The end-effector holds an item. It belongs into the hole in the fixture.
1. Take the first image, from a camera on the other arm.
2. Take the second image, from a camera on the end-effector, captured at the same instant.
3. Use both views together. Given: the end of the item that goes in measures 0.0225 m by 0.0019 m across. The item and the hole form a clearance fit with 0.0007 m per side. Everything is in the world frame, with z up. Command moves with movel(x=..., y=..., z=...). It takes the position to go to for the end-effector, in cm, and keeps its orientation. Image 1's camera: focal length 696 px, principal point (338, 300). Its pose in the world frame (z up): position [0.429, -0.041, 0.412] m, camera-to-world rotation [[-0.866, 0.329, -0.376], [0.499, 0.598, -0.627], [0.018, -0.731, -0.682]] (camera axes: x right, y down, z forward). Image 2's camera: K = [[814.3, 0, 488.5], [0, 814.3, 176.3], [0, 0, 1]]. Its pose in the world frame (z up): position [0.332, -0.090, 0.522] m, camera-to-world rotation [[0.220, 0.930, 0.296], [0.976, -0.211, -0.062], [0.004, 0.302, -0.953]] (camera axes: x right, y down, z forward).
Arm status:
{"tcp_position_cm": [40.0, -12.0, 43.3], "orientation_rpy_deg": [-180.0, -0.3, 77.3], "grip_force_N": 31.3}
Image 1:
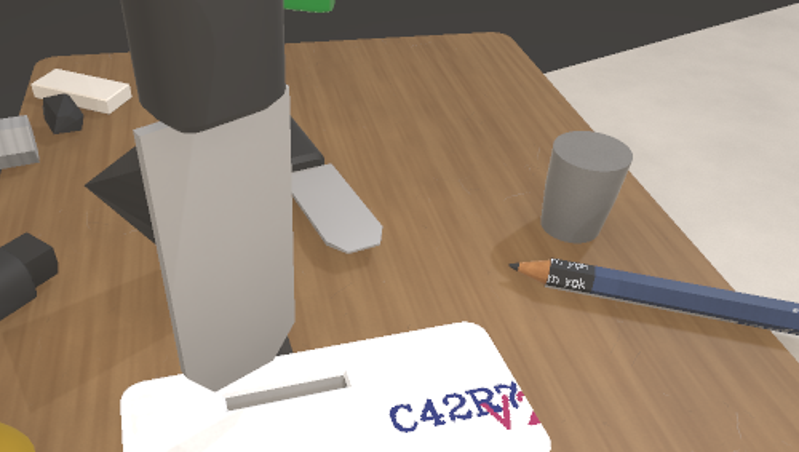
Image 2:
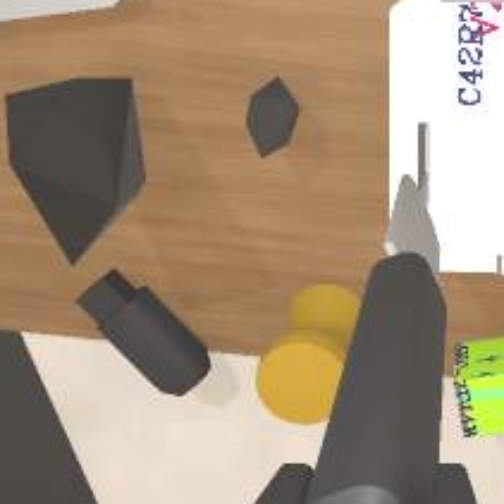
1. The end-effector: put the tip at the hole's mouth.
movel(x=39.2, y=-11.8, z=42.5)

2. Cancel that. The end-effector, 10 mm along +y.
movel(x=40.0, y=-11.0, z=43.3)
